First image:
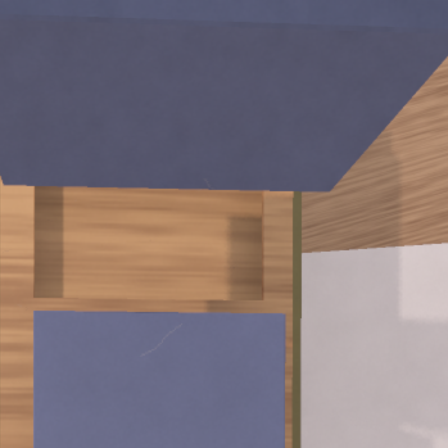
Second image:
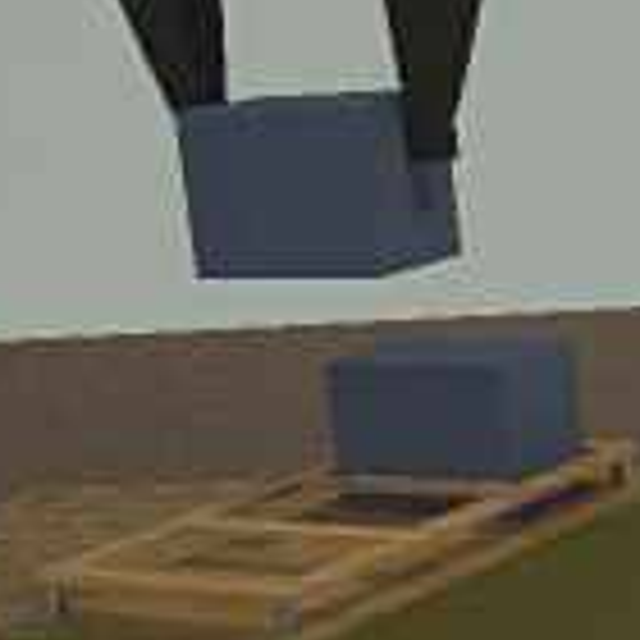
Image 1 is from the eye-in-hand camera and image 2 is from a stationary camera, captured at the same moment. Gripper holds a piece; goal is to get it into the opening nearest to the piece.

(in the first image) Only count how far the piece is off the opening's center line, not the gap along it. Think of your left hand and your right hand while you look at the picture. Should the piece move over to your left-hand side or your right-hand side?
It should move over to the right-hand side.
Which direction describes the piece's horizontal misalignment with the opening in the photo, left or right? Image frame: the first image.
Left
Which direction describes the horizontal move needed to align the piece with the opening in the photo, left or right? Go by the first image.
Right
